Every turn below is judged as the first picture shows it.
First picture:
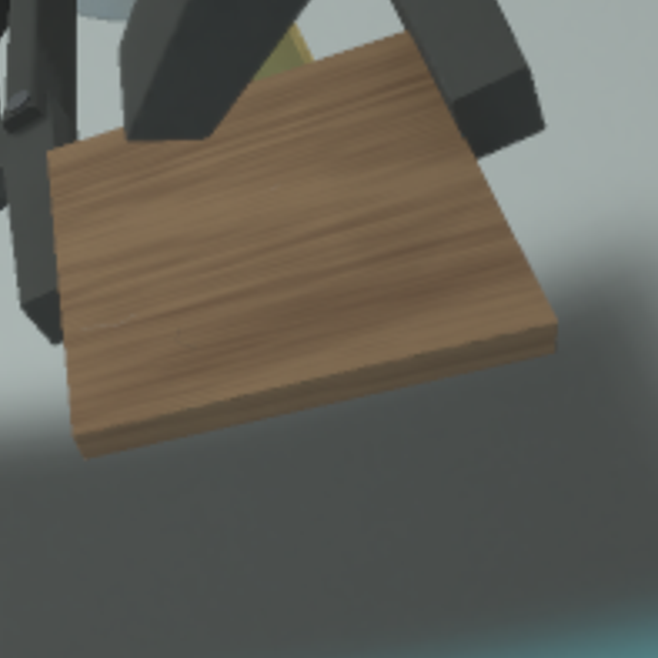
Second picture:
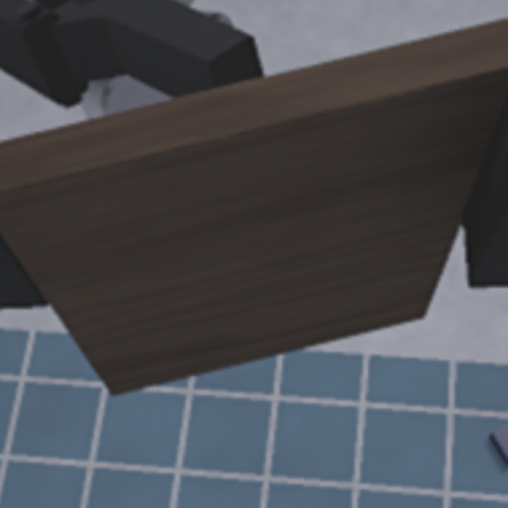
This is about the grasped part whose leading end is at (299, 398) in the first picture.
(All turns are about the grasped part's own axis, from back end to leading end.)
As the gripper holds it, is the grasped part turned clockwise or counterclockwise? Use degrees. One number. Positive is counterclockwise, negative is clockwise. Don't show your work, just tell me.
-12.1
